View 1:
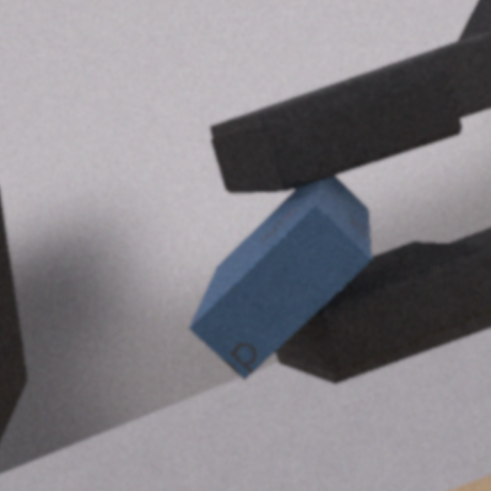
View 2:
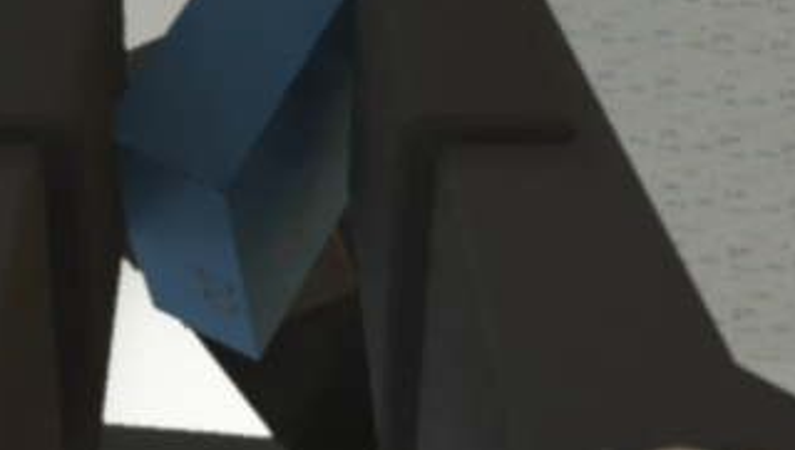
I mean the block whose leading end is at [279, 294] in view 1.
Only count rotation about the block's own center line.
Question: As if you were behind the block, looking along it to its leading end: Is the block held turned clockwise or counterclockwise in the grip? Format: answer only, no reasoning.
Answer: Clockwise

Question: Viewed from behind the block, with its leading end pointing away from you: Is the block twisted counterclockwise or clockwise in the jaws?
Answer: Clockwise

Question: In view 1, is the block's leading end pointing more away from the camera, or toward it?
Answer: Toward

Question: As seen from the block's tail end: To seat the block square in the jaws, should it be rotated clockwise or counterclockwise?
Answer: Counterclockwise
